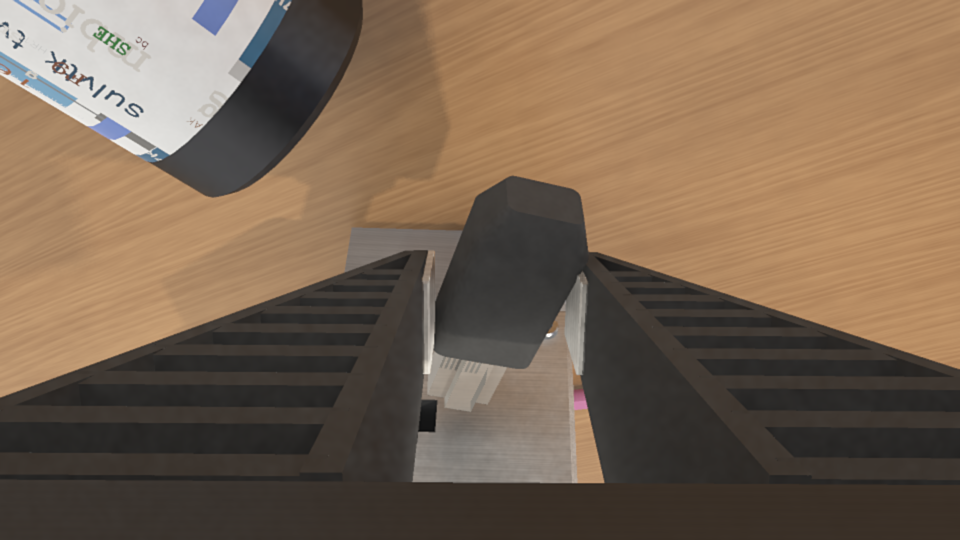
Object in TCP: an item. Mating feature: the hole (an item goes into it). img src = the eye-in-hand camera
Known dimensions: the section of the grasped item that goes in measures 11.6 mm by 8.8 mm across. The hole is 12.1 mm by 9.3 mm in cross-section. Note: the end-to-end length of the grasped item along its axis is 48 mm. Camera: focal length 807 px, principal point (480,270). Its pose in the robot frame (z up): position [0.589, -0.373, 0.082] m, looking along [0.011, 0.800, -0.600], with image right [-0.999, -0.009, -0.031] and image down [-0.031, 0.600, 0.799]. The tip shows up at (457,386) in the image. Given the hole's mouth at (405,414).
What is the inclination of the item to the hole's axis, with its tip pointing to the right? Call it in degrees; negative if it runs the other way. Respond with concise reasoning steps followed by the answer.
Tip at (457,386)
30 mm back along its center line: (506,281)
If it were straight, that would be at (454,294)
The difference has a component of 54.1 px to the right
At about 6.19 px/mm, that's 54.1 / 6.19 = 8.7 mm
Its rear end leans asin(8.7 / 30) = 17° that way, so its tip points to the left
So: -17
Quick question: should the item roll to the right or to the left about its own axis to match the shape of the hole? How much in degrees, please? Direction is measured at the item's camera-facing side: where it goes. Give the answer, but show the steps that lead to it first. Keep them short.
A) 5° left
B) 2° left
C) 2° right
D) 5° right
Across its tip, its midline runs from (427,381) to (486,390)
Matched to the hole, that would run from (427,380) to (486,391)
So it's rolled about 2° to the right
So: B
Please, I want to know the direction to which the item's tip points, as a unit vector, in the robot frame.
[0.28, 0.95, 0.13]
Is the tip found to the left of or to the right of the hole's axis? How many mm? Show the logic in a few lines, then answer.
Tip at (457,386), hole at (405,414)
Gap along the axis ≈ 8.8 mm
Pushed straight in, it lands at (457,407)
Its miss has a component of 52.5 px to the right
Scale that way ≈ 5.09 px/mm
Offset = 52.5 / 5.09 = 10.3 mm
So: Right, 10.3 mm
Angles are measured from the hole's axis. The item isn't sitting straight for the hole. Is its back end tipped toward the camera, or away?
Away
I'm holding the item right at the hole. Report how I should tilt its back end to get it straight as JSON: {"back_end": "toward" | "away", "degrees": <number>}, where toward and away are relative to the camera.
{"back_end": "toward", "degrees": 6}
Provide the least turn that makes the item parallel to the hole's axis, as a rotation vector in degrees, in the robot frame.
[-8, 0, 16]
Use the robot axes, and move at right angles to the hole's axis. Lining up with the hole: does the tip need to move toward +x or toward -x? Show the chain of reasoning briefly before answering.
Move to the right ≈ -10.3 mm, along [-0.99, 0.00, -0.14]
Move further from the camera ≈ -0.5 mm, along [0.14, 0.00, -0.99]
x: -10.3 × -0.99 + -0.5 × 0.14 = 10.1 mm
So: +x
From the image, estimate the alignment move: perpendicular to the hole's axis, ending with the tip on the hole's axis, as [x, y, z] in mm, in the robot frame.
[10.1, 0.0, 1.9]
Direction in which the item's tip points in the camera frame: [-0.29, 0.67, 0.68]
